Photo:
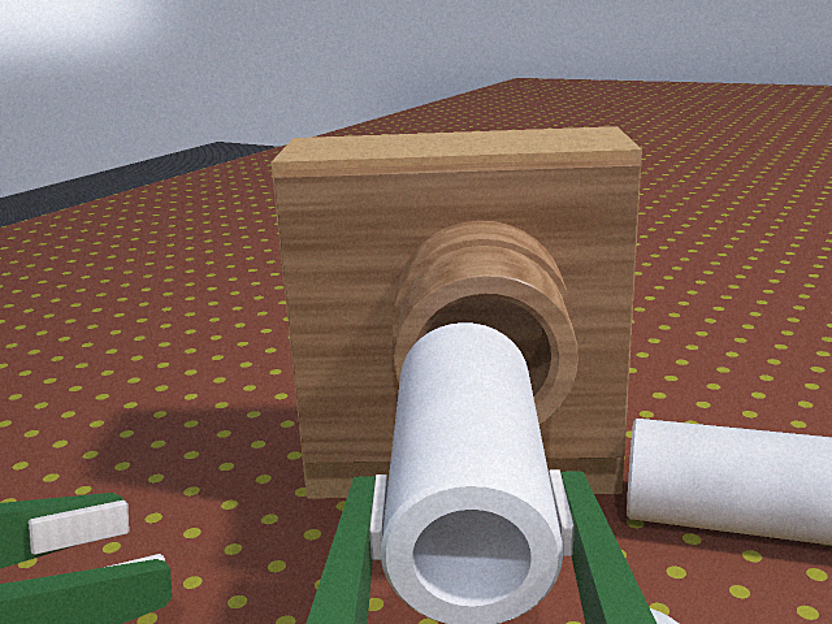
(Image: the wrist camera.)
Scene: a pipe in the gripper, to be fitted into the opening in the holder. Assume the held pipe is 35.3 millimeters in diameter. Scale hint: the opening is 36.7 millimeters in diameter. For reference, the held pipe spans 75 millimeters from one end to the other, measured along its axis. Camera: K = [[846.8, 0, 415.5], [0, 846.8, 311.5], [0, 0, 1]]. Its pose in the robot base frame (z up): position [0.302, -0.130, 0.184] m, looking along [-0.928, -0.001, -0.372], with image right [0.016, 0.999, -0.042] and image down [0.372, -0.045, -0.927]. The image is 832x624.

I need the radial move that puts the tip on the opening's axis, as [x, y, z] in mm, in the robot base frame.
[0.3, 6.1, 3.6]
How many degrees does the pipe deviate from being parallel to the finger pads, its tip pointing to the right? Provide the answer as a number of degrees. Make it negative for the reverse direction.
+1
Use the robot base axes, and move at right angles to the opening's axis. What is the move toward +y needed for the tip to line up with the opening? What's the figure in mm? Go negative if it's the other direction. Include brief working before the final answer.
Move to the right ≈ 6.2 mm, along [0.05, 1.00, 0.05]
Move further from the camera ≈ -3.3 mm, along [0.00, 0.05, -1.00]
y: 6.2 × 1.0 + -3.3 × 0.05 = 6.0 mm
So: +6.0
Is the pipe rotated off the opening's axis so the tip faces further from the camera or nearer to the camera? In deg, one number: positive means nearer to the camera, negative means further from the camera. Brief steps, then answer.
If it were straight, the pipe would be seen about 27° from end-on
It's seen about 27° from end-on
Its rear end leans 27 - 27 = 0°
So: 0
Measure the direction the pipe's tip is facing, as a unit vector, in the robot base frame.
[-1.00, 0.05, 0.01]
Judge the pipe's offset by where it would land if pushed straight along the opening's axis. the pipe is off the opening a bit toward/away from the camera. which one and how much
away, 3.3 mm
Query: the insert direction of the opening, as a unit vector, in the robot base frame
[-1.00, 0.05, 0.00]
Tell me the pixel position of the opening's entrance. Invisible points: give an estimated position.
(485, 361)
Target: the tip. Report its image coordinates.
(464, 381)
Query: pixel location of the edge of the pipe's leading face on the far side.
(468, 437)
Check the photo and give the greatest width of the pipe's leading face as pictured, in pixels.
128 px
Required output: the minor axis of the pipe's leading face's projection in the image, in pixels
114 px
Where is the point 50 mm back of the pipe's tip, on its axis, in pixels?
(468, 485)
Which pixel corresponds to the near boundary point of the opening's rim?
(481, 300)
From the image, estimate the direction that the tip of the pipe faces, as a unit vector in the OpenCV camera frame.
[0.03, -0.38, 0.92]
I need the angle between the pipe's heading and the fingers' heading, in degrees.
1°
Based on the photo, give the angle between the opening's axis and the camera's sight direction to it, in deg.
25°
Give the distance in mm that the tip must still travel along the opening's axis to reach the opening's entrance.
5.0 mm
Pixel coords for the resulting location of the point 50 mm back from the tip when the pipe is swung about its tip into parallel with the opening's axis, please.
(468, 484)
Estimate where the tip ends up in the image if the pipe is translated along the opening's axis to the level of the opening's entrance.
(464, 373)
